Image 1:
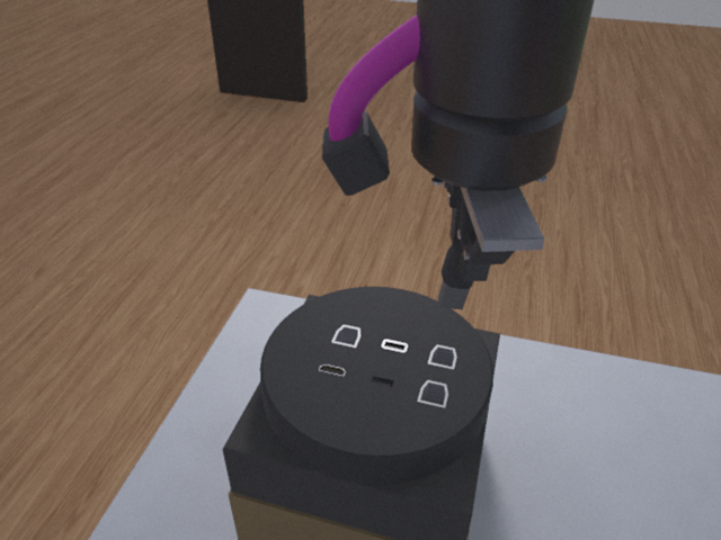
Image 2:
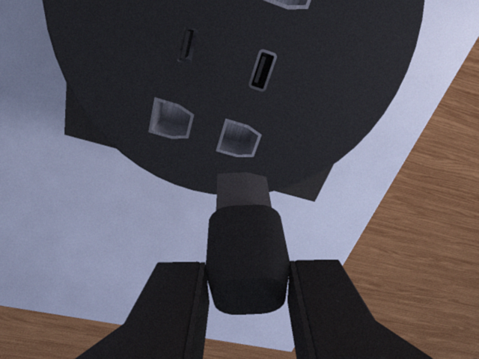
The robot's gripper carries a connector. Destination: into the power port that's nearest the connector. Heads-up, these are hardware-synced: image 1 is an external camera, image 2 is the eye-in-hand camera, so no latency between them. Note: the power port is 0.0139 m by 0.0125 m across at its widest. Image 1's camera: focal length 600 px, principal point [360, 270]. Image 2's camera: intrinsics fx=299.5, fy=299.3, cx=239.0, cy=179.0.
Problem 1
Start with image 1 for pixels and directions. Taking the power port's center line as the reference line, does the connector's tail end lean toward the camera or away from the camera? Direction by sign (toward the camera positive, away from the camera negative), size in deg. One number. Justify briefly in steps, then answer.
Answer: If it were straight, the connector would be seen about 50° from end-on
It's seen about 53° from end-on
Its tail end leans 53 - 50 = 3° away from the camera, so its tip points toward the camera
=> -3

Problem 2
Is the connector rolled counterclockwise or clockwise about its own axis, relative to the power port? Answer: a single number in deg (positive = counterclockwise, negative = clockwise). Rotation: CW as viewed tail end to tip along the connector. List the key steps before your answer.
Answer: Across its tip, its midline runs from [437, 299] to [460, 301]
Matched to the power port, that would run from [437, 297] to [460, 304]
So it's rolled about 19° counterclockwise
=> 19

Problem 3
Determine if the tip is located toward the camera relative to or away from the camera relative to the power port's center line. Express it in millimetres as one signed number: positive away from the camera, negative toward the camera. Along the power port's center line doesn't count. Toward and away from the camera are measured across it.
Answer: 0.0

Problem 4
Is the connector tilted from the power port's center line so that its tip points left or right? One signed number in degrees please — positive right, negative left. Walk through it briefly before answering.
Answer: Tip at [449, 300]
20 mm back along its center line: [458, 271]
If it were straight, that would be at [453, 271]
The difference has a component of 5.6 px right
At about 1.96 px/mm, that's 5.6 / 1.96 = 2.9 mm
Its tail end leans asin(2.9 / 20) = 8° that way, so its tip points left
=> -8
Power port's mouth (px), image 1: [443, 356]
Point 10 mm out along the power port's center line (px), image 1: [445, 344]
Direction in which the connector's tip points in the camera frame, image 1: [-0.16, 0.79, 0.59]
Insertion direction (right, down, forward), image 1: [-0.01, 0.79, 0.62]
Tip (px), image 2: [242, 189]
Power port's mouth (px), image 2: [239, 140]
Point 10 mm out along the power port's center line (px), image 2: [239, 149]
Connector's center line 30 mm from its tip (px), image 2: [248, 277]
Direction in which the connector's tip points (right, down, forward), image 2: [-0.03, -0.60, 0.80]
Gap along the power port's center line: 42.5 mm
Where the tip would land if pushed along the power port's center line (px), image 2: [240, 137]
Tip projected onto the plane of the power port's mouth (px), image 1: [441, 356]

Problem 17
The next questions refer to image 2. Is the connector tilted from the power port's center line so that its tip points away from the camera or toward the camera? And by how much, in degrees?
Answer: Toward, 9°

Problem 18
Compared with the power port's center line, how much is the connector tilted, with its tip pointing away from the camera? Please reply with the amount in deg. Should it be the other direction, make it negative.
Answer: -9

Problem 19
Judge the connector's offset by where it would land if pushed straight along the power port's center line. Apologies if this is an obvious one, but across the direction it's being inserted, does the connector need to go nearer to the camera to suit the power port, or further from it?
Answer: further

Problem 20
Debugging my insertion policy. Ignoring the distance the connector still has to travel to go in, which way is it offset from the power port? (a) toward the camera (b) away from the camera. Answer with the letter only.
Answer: a
